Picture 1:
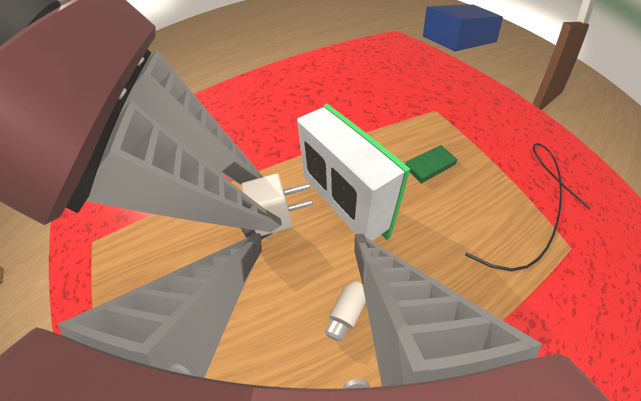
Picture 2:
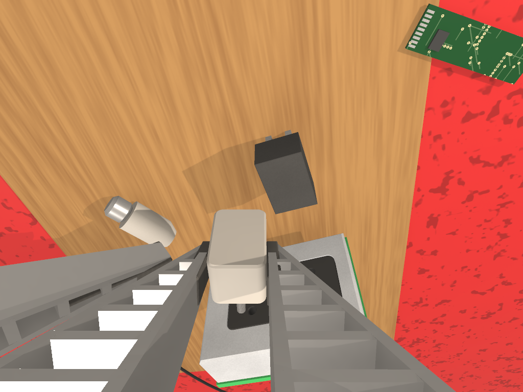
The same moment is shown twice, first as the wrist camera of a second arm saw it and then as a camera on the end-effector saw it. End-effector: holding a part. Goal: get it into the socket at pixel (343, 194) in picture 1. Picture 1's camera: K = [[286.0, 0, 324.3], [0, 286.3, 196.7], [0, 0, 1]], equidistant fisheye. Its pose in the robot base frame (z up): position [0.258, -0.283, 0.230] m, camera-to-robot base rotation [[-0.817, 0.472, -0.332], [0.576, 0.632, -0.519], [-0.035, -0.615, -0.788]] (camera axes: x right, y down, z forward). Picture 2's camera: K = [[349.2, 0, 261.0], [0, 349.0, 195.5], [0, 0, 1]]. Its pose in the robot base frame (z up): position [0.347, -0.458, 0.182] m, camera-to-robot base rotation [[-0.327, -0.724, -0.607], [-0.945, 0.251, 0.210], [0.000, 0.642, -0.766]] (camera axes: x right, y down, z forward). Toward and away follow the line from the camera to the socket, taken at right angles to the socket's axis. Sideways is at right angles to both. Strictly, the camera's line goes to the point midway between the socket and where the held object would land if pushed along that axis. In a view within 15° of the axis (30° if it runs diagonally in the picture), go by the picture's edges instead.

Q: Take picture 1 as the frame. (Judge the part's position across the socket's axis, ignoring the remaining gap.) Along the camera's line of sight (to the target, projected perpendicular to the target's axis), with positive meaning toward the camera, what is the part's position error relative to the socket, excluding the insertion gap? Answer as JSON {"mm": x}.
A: {"mm": 11.1}

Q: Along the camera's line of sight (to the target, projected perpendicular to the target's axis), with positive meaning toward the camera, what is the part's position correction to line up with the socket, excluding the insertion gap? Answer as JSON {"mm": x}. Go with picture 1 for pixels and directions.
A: {"mm": -11.1}

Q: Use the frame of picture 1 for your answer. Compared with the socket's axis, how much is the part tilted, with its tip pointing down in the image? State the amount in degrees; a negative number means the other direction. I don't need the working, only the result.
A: 15

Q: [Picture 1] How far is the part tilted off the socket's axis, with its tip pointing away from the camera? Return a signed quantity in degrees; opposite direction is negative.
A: -12

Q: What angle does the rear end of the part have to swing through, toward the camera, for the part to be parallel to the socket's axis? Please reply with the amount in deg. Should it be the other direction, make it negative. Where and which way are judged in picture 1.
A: 12
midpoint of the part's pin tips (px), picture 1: (311, 194)
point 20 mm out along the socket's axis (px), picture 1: (321, 207)
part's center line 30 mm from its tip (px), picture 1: (270, 205)
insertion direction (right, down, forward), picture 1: [0.82, -0.47, 0.33]
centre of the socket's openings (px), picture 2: (252, 296)
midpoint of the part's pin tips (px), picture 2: (242, 294)
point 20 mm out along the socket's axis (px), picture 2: (240, 278)
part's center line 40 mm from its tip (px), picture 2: (238, 243)
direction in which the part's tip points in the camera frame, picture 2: [0.00, 0.78, 0.63]
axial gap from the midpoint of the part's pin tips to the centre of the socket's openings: 25.8 mm
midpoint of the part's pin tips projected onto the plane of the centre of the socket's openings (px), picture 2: (258, 319)
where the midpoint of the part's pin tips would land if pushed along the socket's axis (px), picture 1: (340, 178)
